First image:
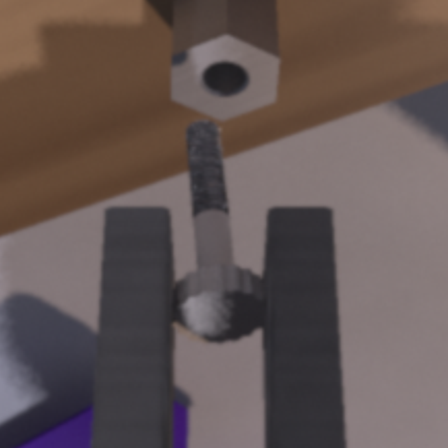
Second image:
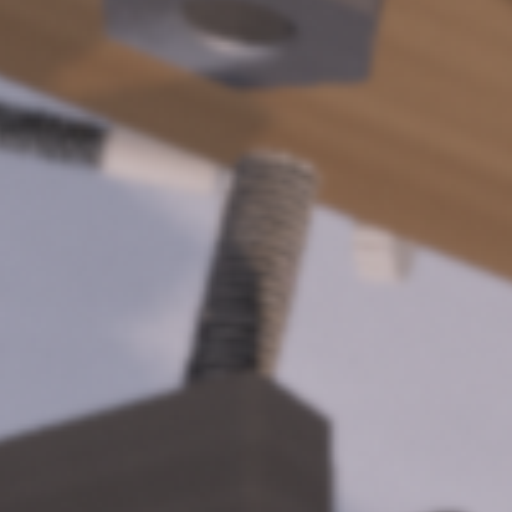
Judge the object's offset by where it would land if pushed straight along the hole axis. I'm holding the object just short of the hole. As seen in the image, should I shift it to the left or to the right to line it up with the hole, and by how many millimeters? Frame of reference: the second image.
To the left, 2 mm
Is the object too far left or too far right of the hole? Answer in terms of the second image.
right
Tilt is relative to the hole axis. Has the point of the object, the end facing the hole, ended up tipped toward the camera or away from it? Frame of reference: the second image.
Away from it
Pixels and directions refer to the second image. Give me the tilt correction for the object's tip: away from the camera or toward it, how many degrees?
Toward the camera, 5°
